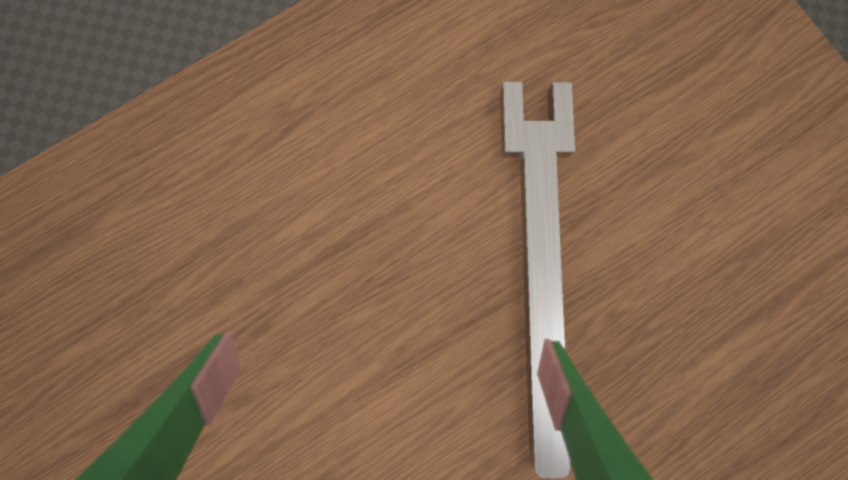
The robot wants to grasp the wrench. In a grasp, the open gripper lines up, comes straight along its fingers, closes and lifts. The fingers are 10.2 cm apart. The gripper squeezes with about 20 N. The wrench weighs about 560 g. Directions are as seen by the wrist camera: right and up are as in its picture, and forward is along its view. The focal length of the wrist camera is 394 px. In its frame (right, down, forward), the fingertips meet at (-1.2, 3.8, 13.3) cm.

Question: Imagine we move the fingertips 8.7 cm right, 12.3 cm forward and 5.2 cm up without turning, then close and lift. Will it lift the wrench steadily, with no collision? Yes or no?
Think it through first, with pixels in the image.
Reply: Open fingertips: (461, 216) and (618, 220)
Their height above the table: 1.0 cm
Way in: clear.
The fingers overlap it by 0.9 cm from their tips.
Width at the pads: 2.0 cm
Once gripped, the pads press on it head-on.
Weight: about 560 g
Center of mass: (541, 251)
The pads can hold that.
Answer: Yes
